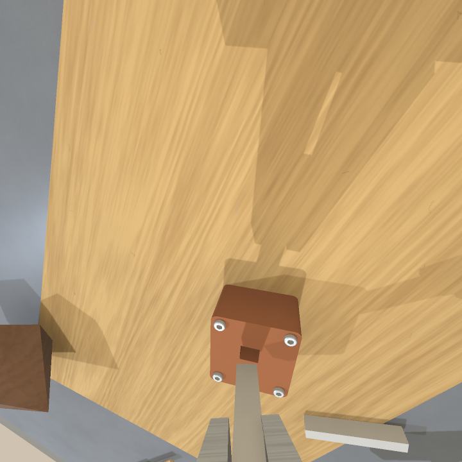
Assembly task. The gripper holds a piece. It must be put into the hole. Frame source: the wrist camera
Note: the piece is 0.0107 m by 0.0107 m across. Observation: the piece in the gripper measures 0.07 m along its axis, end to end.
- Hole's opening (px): [249, 354]
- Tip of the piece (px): [246, 373]
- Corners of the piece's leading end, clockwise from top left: [236, 363], [256, 363], [256, 383], [236, 382]
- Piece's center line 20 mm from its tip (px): [247, 403]
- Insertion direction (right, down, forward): [0.21, -0.39, 0.90]
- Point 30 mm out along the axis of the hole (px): [240, 413]
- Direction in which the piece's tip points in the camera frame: [0.06, -0.02, 1.00]
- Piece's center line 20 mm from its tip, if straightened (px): [240, 416]
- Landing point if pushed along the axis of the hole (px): [249, 354]
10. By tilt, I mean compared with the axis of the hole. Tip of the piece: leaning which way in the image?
Left
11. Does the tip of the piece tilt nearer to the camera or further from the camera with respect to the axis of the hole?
Further
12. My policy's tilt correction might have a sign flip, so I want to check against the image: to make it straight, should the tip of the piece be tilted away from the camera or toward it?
The tip should be tilted toward the camera.
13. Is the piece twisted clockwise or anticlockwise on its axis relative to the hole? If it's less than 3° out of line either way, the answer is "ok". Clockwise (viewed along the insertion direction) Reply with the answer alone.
Anticlockwise
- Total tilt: 24°
